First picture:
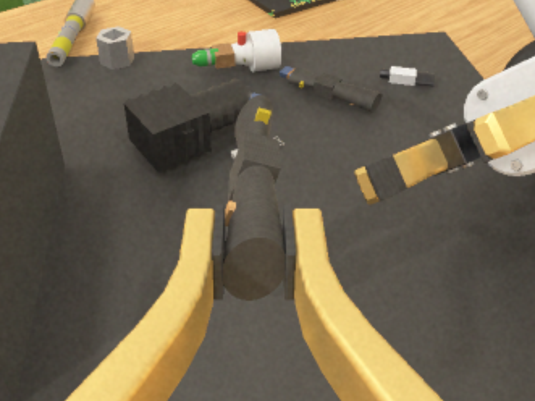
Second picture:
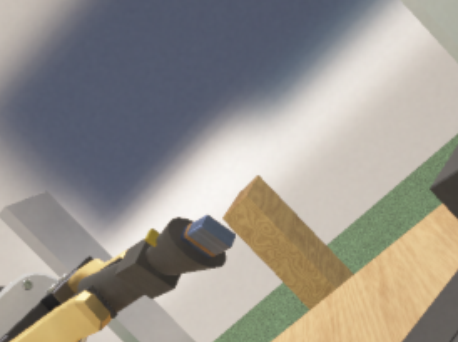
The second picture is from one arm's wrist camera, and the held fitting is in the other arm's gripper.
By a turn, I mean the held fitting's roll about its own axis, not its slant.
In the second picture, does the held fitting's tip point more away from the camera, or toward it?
Toward

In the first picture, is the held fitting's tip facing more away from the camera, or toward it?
Away

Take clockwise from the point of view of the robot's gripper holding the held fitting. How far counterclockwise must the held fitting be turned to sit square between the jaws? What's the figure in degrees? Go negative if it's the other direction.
17
